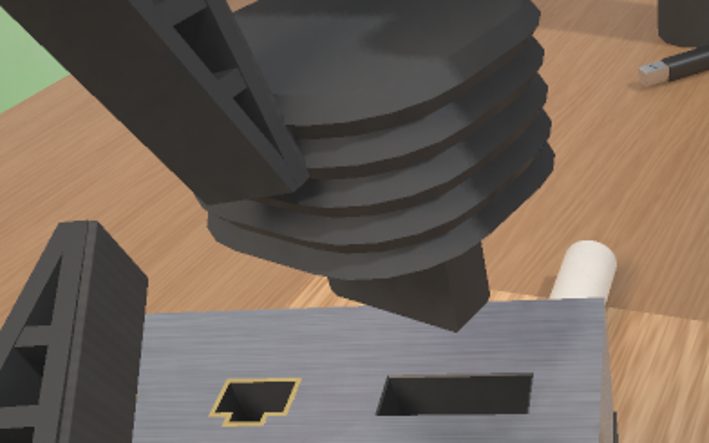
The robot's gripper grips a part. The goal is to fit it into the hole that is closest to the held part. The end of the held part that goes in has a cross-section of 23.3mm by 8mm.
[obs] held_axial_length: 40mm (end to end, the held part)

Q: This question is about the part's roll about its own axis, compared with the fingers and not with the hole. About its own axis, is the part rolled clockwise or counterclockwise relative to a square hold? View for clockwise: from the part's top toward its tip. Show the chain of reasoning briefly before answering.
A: Across its tip, its midline runs from (394, 313) to (425, 284)
Square in the fingers, that would run from (398, 314) to (421, 283)
So it's rolled about 11° clockwise
Answer: Clockwise
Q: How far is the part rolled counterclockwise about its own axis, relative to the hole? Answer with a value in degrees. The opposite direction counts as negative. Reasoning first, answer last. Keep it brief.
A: Across its tip, its midline runs from (394, 313) to (425, 284)
Matched to the hole, that would run from (404, 314) to (415, 283)
So it's rolled about 26° clockwise
Answer: -26
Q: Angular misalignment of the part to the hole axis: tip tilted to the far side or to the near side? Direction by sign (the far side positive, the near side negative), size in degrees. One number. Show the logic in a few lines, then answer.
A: Tip at (410, 298)
30 mm back along its center line: (362, 103)
If it were straight, that would be at (359, 108)
The difference has a component of 3.7 px to the far side
At about 3.42 px/mm, that's 3.7 / 3.42 = 1.1 mm
Its top leans asin(1.1 / 30) = 2° that way, so its tip points to the near side
Answer: -2
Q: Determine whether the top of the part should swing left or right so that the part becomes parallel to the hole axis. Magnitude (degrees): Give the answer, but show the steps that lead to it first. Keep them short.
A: Tip at (410, 298)
30 mm back along its center line: (362, 103)
If it were straight, that would be at (359, 108)
The difference has a component of 4.7 px right
At about 8.17 px/mm, that's 4.7 / 8.17 = 0.6 mm
Its top leans asin(0.6 / 30) = 1° that way, so its tip points left
Answer: 1 degree left
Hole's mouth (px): (455, 393)
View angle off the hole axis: 46 degrees
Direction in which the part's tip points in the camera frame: [0.13, 0.78, 0.62]
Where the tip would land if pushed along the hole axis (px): (436, 395)
